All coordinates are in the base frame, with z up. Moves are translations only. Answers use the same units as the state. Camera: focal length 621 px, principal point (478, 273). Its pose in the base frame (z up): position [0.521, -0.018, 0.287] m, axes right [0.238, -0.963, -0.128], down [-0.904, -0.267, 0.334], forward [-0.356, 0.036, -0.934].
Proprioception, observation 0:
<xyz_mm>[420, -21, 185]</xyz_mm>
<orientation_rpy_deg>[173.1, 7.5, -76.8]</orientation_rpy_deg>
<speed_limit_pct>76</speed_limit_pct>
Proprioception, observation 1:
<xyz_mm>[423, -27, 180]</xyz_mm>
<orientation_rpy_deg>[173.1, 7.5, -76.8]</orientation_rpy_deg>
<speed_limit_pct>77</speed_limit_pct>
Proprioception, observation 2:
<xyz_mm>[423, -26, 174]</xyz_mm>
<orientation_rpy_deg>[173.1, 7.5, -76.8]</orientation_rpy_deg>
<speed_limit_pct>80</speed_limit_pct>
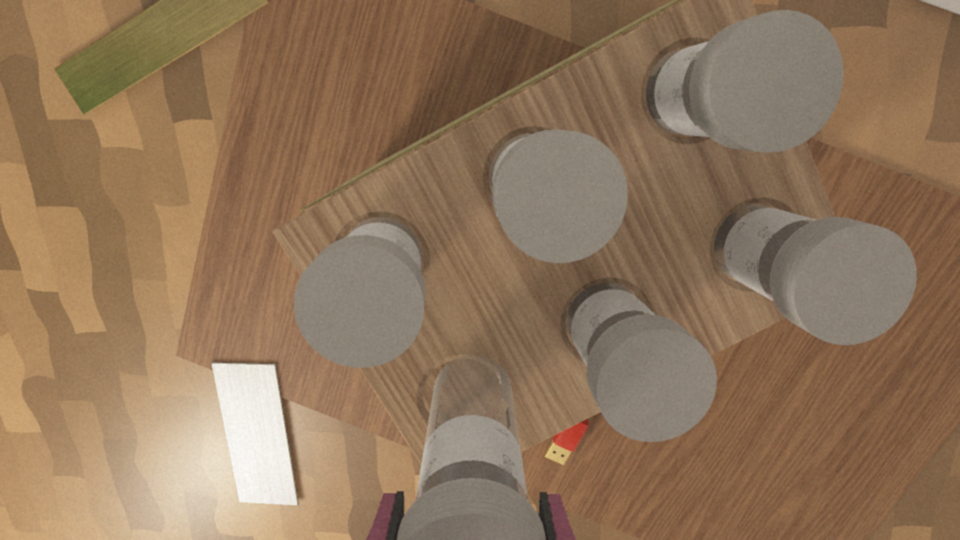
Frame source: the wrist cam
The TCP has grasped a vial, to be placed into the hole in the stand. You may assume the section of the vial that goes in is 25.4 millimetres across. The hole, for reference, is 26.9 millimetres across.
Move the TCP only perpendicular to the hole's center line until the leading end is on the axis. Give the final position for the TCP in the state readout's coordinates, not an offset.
[418, -24, 175]
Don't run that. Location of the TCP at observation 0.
[420, -21, 185]
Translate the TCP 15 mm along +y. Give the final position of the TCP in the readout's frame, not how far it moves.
[423, -11, 174]
